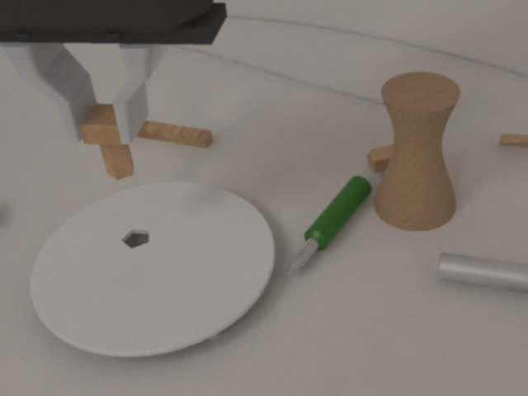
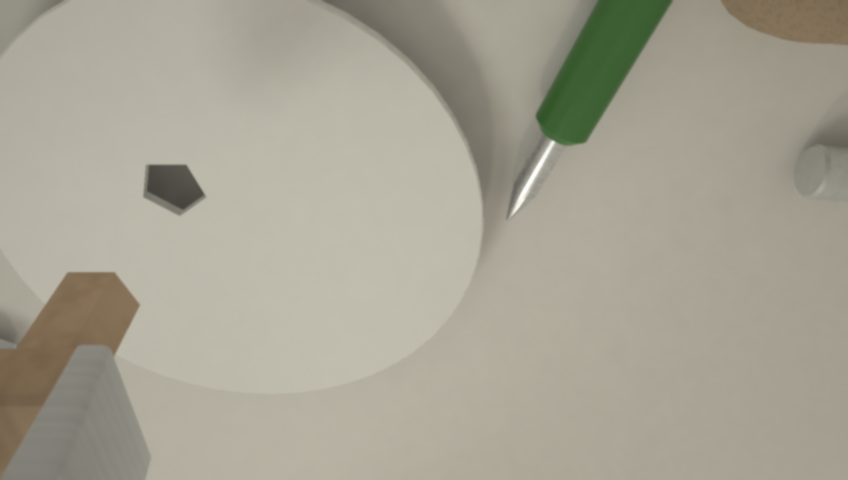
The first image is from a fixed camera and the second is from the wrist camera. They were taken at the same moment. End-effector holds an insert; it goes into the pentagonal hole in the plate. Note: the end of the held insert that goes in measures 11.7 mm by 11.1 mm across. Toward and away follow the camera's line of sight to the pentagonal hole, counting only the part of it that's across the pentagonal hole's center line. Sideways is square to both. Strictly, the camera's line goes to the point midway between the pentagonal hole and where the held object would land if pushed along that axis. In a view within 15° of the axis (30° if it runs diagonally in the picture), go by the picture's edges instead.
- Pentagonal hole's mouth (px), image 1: (136, 238)

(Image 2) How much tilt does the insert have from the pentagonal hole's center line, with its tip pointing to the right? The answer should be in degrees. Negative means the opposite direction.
0
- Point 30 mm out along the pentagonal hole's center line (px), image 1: (122, 185)
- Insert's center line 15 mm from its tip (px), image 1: (114, 143)
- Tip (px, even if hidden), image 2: (102, 292)
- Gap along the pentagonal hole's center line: 35 mm
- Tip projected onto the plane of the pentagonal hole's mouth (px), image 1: (138, 234)
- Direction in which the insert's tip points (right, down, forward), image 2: [0.00, -0.60, 0.80]
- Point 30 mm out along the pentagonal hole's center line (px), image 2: (118, 283)

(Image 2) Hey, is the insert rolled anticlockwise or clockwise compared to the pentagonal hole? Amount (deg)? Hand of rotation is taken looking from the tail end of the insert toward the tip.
0°
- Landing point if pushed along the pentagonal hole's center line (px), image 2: (169, 178)
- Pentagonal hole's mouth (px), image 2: (172, 188)

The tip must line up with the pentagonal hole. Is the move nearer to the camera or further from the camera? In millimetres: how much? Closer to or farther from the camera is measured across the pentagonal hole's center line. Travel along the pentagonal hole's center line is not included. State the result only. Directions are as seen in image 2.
2 mm further

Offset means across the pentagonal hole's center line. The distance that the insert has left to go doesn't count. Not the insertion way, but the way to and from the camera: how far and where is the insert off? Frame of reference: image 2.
2 mm too close to the camera
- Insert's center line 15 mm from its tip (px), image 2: (61, 362)
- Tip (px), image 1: (122, 172)
